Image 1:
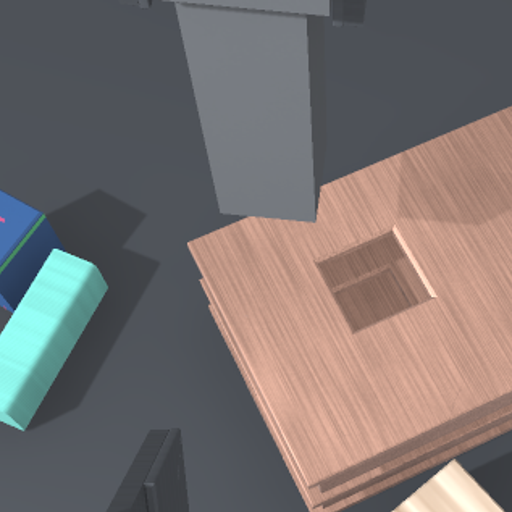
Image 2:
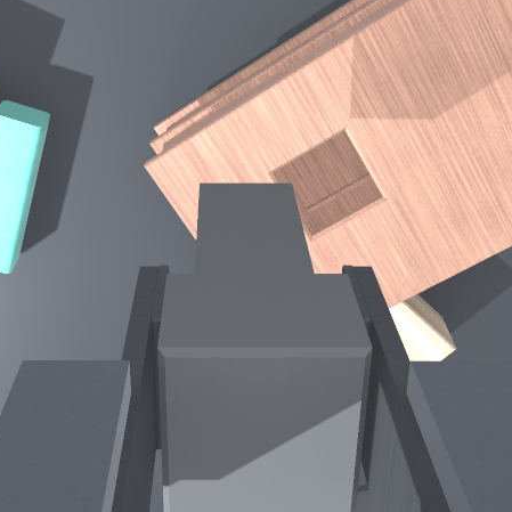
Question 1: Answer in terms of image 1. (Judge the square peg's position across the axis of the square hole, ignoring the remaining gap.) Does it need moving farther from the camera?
No.

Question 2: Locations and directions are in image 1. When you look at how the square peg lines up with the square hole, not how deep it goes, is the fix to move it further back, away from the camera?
No

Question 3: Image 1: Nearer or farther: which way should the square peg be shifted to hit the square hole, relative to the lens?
Nearer

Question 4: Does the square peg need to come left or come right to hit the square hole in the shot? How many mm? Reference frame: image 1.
Right, 22 mm

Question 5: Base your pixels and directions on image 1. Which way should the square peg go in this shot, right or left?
It should go right.

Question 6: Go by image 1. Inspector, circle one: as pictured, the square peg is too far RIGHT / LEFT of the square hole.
Left

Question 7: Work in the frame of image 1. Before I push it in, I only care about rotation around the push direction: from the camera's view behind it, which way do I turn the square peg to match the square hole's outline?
Counterclockwise

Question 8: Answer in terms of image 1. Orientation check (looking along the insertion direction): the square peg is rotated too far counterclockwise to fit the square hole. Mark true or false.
False

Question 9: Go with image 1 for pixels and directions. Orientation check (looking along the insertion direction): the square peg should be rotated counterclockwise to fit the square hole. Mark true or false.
True

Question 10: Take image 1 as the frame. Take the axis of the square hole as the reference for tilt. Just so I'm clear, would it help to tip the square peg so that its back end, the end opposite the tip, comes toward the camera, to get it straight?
Yes

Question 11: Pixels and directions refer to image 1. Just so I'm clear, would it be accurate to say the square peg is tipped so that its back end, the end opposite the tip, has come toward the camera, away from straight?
No

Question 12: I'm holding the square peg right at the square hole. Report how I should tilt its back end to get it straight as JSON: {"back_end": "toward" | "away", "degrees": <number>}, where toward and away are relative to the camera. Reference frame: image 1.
{"back_end": "toward", "degrees": 2}
